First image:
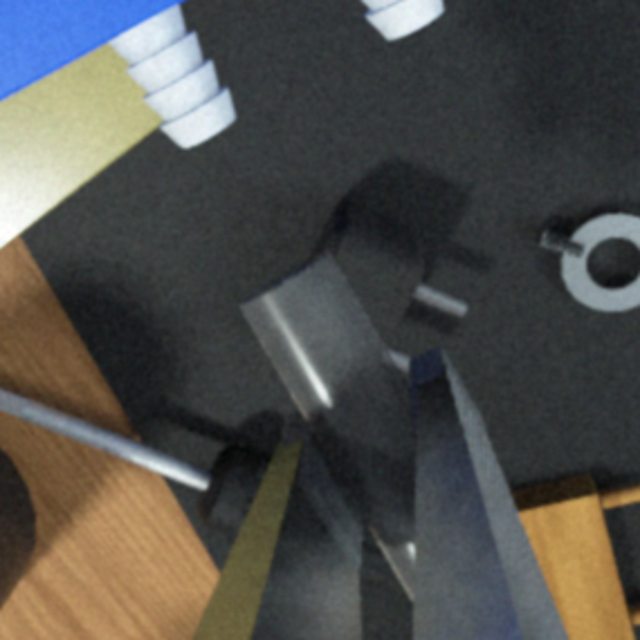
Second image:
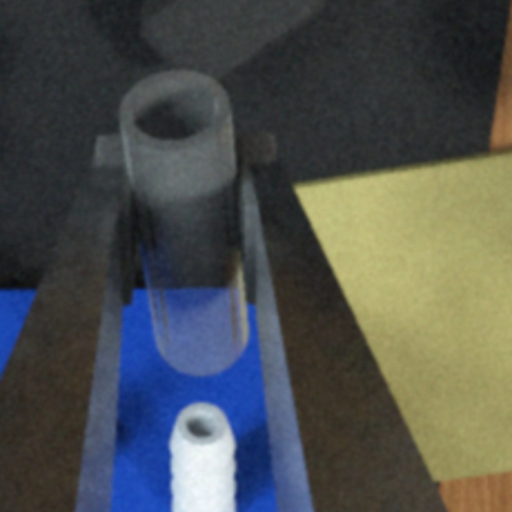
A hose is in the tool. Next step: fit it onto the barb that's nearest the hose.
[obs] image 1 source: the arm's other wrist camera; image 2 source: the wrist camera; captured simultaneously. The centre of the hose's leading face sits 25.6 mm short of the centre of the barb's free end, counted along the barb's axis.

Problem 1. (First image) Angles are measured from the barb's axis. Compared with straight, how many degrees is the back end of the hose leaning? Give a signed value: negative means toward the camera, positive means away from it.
-15°
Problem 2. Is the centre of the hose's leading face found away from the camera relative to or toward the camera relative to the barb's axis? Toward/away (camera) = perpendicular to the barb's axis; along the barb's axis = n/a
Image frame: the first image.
Toward
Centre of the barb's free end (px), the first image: (208, 132)
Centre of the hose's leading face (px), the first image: (283, 277)
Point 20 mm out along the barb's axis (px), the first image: (270, 235)
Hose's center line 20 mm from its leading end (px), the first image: (347, 386)
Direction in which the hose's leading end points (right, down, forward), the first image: [-0.51, -0.86, 0.04]
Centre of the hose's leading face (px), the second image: (201, 331)
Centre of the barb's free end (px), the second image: (202, 423)
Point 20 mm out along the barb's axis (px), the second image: (200, 336)
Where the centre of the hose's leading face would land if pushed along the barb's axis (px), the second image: (203, 447)
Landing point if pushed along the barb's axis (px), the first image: (202, 141)
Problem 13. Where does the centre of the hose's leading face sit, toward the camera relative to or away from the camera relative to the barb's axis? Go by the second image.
Toward
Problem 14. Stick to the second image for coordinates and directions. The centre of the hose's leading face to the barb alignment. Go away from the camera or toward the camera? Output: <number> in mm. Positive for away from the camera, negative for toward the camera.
5.1
